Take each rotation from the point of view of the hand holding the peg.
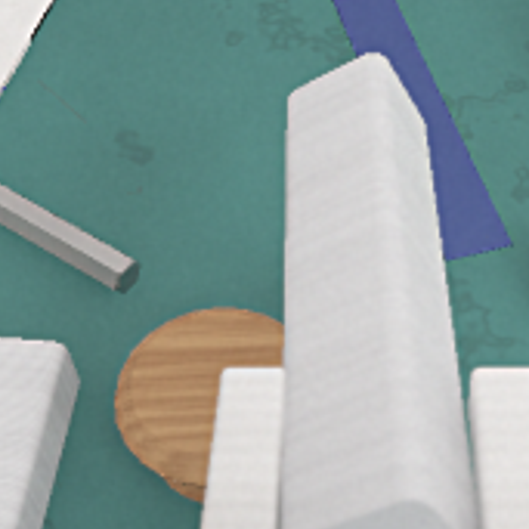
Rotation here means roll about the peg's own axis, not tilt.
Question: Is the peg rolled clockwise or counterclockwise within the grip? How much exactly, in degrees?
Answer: counterclockwise, 28°
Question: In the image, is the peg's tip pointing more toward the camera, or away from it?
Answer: away
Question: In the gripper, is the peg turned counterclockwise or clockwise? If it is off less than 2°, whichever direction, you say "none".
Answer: counterclockwise
